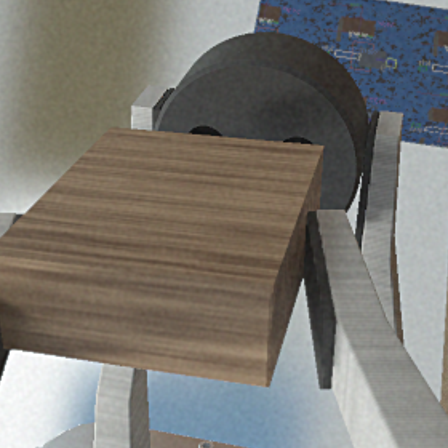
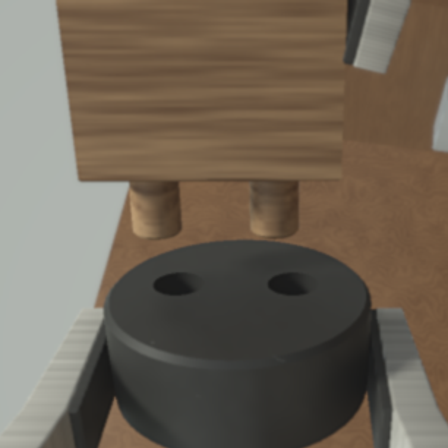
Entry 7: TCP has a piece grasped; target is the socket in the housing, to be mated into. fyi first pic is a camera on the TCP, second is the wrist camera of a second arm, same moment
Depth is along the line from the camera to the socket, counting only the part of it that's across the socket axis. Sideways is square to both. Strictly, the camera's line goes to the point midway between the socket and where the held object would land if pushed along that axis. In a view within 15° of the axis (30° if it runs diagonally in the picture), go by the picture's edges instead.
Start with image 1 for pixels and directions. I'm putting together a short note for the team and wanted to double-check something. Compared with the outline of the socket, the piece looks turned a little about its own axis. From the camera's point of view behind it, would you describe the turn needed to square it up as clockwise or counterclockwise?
Clockwise
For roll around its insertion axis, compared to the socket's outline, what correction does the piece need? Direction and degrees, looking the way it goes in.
Clockwise 2°
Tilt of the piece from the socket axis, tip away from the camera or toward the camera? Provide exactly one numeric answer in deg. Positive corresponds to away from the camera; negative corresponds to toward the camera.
4
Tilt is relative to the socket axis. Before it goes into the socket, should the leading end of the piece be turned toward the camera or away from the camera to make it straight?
toward
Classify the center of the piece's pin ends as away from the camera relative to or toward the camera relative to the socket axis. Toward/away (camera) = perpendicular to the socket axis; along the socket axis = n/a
Toward
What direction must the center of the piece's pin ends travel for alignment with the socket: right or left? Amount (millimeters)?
3.6 mm right
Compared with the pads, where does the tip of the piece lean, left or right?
Right
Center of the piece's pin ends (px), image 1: x=227, y=155
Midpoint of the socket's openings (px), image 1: x=251, y=150
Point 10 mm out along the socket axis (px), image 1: x=240, y=173
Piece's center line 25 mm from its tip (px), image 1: x=194, y=210
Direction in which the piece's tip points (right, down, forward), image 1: [0.23, -0.46, 0.85]
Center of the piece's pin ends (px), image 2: x=216, y=232
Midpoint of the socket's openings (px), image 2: x=235, y=283
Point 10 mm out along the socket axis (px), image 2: x=233, y=226
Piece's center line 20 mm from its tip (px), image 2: x=210, y=103
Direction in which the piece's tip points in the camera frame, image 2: [0.00, 0.88, 0.47]
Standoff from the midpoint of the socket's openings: 8.0 mm
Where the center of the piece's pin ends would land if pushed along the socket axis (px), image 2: x=219, y=277
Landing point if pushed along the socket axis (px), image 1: x=237, y=138
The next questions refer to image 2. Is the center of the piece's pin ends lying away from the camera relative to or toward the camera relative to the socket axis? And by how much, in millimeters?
2.6 mm away
